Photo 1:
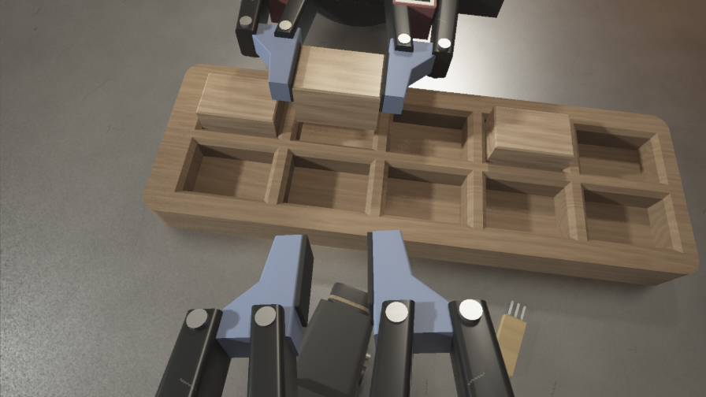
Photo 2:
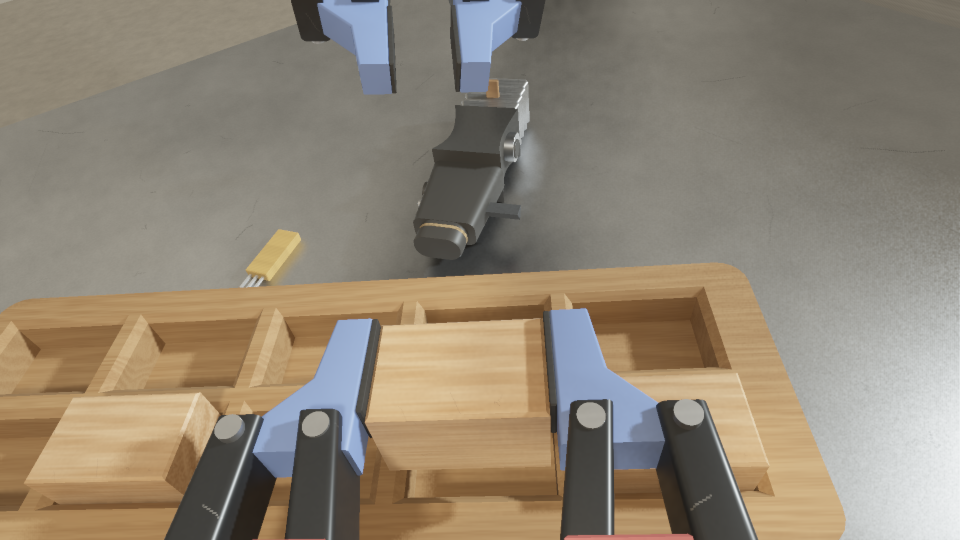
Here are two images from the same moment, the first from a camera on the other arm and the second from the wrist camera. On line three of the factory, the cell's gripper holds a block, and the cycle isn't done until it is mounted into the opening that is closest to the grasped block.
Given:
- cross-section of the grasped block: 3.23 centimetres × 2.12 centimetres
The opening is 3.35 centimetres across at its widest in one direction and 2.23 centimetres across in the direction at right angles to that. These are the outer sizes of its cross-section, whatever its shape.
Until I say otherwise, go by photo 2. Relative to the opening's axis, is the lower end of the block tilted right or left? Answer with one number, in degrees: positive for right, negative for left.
0
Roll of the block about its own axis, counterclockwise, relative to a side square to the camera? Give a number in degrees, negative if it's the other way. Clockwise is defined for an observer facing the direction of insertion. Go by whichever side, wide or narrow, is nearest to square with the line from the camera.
-13
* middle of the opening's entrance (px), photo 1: [337, 120]
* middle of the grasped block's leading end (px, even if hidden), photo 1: [339, 105]
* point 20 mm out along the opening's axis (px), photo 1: [337, 91]
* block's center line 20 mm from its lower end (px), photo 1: [339, 73]
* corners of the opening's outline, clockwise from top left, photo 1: [303, 95], [377, 104], [372, 146], [295, 137]
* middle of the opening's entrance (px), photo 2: [480, 443]
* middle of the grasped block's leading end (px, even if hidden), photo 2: [471, 421]
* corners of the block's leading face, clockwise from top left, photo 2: [404, 383], [541, 378], [547, 464], [393, 468]
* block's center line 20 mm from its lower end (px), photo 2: [459, 369]
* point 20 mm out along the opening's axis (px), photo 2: [470, 398]
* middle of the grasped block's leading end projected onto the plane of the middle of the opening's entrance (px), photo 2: [476, 443]
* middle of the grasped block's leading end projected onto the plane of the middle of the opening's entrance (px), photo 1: [339, 120]
